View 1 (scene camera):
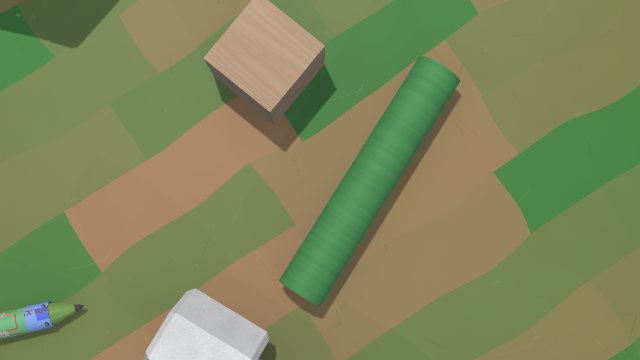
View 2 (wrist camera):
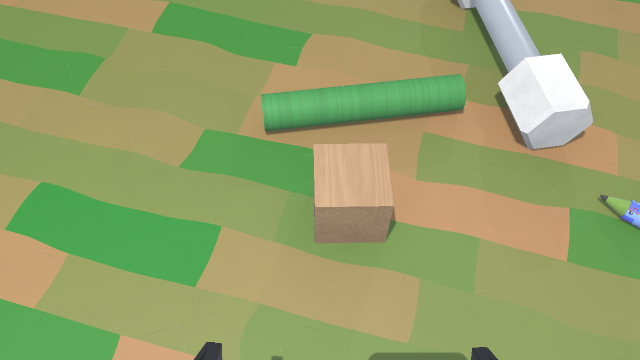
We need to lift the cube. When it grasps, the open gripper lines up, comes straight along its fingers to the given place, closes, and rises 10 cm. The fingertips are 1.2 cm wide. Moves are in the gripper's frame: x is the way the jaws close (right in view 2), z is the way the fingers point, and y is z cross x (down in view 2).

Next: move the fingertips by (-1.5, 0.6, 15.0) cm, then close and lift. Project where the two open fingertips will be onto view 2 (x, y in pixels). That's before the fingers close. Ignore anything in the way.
(241, 220) and (380, 222)

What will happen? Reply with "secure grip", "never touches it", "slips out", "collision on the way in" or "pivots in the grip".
collision on the way in

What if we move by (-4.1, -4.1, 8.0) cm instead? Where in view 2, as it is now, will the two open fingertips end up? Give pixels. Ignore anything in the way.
(164, 177) and (347, 180)

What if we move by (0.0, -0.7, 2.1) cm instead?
(231, 307) and (457, 311)
